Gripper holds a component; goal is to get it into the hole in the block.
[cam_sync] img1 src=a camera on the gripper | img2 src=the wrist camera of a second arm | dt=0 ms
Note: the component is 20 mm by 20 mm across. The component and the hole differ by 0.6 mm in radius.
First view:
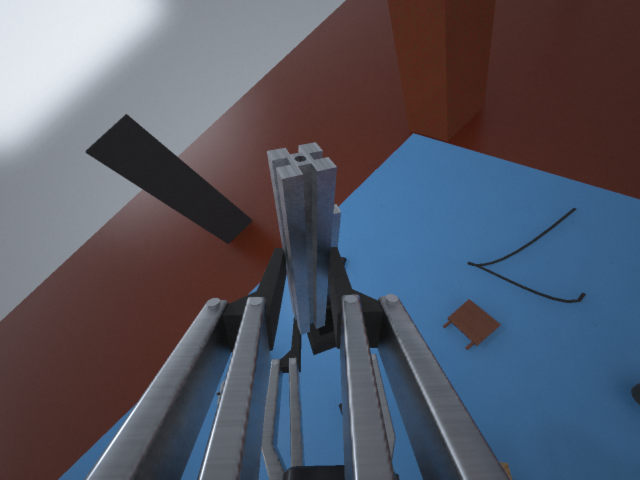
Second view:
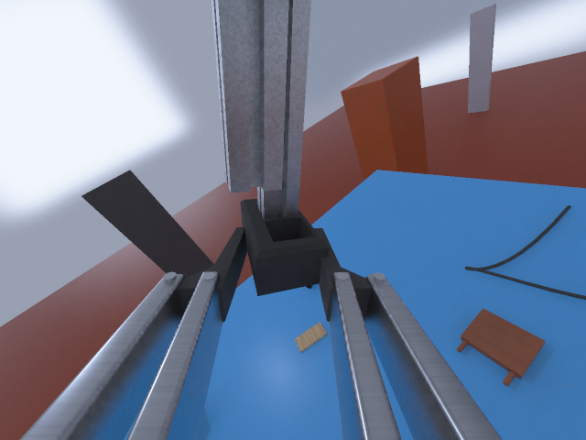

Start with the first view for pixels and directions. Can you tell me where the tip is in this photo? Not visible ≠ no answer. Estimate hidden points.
[308, 318]
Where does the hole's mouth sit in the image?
[327, 320]
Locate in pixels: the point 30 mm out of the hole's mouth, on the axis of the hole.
[328, 306]
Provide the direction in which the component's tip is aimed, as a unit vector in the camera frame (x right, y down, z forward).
[-0.02, 0.67, 0.74]
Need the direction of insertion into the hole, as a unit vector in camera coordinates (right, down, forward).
[0.00, 0.64, 0.77]
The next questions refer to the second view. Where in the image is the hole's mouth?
[288, 228]
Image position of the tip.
[252, 184]
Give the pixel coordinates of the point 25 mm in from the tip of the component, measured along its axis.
[250, 119]
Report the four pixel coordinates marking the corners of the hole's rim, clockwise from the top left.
[264, 221], [301, 217], [315, 236], [273, 242]
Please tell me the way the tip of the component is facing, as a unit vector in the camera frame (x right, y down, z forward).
[-0.06, 0.90, 0.42]
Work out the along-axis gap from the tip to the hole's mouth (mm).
25.5
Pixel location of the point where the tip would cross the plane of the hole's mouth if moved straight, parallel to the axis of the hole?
[254, 235]
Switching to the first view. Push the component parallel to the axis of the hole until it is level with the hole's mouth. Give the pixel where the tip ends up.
[309, 329]
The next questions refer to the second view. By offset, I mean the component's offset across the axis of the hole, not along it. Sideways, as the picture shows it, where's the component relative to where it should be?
Too far left
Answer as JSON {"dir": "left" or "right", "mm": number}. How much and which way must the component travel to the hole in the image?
{"dir": "right", "mm": 17.0}
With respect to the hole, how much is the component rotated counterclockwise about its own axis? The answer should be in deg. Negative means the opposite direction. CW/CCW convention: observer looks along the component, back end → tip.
4
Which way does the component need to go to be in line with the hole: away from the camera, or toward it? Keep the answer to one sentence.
It needs to go away from the camera.
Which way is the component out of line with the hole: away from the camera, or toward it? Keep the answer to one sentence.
It is out of line toward the camera.
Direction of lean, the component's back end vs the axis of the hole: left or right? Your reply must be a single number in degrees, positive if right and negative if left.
1
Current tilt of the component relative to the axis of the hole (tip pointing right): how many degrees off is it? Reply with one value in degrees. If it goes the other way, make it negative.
-1
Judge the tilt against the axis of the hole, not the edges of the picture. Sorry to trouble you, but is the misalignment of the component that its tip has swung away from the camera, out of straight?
No
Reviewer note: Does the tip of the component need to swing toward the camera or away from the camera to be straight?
The tip needs to swing 2° away from the camera.
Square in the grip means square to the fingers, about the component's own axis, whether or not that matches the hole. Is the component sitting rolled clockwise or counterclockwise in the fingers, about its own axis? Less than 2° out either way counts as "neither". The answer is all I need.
Counterclockwise
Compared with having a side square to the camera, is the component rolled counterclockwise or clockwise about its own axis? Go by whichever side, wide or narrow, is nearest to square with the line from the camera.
Counterclockwise
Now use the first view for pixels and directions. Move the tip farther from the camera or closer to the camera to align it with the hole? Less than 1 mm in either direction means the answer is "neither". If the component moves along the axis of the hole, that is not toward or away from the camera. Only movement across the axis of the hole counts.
Farther
